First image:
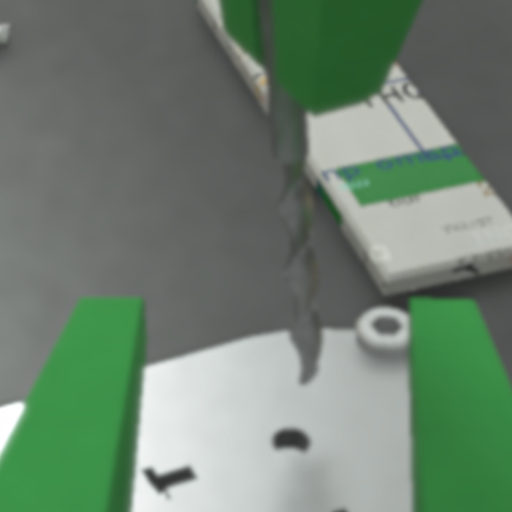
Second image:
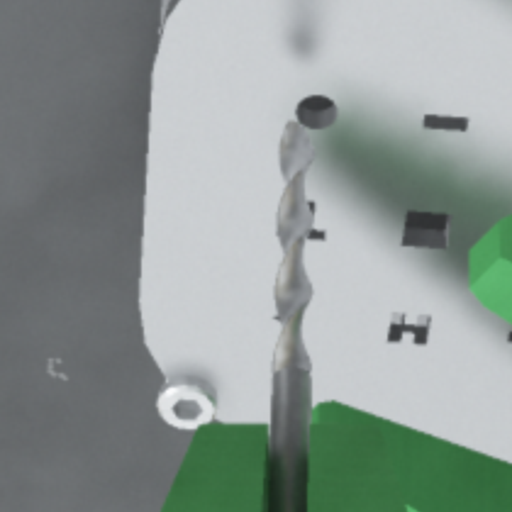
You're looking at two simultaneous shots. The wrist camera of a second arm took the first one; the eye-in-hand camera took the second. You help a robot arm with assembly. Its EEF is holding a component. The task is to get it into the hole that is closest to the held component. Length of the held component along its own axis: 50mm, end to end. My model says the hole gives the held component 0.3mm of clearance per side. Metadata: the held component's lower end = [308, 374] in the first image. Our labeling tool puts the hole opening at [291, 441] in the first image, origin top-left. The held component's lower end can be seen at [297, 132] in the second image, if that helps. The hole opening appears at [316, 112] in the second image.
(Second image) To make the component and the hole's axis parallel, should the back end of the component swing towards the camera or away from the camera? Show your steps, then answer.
Leading end at [297, 132]
30 mm back along its center line: [291, 403]
If it were straight, that would be at [289, 367]
The difference has a component of 37.5 px away from the camera
At about 9.49 px/mm, that's 37.5 / 9.49 = 4.0 mm
Its back end leans asin(4.0 / 30) = 8° that way, so its leading end points towards the camera
=> towards

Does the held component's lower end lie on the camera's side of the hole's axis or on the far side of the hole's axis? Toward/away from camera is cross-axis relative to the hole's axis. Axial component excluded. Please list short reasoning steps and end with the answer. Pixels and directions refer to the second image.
The second image: leading end at [297, 132], hole at [316, 112]
The first image: leading end at [308, 374], hole at [291, 441]
Let g be the gap along the axis, d the offset away from the second image's camera, and s the offset to the right in the second image
s ≈ -1.6 mm
In the second image it looks 1.7 mm out along the axis: 0.59 g + 0.81 d + 0.01 s = 1.7
In the first image it looks 6.4 mm out along the axis: 0.71 g - 0.39 d - 0.59 s = 6.4
Solving: g = 6.3 mm, d = -2.5 mm
=> camera's side

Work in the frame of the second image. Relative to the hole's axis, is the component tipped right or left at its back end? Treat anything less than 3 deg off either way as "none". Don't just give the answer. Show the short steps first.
Leading end at [297, 132]
30 mm back along its center line: [291, 403]
If it were straight, that would be at [289, 367]
The difference has a component of 3.1 px right
At about 13.05 px/mm, that's 3.1 / 13.05 = 0.2 mm
Its back end leans asin(0.2 / 30) = 0° that way
=> none

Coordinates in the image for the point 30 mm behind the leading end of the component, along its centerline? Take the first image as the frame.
[289, 129]

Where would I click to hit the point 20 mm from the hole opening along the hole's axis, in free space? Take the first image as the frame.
[302, 281]

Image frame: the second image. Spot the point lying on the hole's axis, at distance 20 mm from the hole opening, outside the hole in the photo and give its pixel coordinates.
[312, 256]

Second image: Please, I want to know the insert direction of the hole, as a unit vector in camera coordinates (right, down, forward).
[0.07, -0.69, 0.72]

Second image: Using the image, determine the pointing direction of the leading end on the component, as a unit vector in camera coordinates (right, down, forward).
[0.06, -0.78, 0.63]

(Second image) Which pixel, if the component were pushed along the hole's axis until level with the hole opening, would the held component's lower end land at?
[298, 89]

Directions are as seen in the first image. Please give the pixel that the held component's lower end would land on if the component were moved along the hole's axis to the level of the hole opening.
[305, 422]

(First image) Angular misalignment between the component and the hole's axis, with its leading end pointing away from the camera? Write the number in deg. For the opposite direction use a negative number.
5

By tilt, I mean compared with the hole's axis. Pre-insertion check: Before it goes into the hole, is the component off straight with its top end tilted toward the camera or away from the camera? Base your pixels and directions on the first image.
Its top end is tilted 5° toward the camera.
